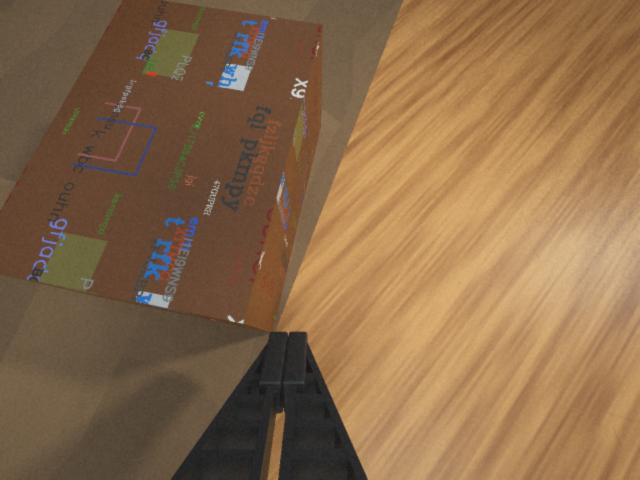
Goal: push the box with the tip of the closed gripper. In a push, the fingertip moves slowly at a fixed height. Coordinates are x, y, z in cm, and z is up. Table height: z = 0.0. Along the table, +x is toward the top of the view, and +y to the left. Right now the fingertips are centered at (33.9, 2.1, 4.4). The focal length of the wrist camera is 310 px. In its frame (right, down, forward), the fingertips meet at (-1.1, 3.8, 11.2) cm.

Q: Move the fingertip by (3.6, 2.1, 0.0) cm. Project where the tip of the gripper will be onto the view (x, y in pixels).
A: (239, 249)

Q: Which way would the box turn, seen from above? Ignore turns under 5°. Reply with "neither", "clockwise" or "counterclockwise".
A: clockwise

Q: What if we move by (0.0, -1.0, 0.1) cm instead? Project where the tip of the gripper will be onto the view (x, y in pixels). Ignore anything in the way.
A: (315, 345)

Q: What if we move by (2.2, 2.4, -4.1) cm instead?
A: (250, 300)
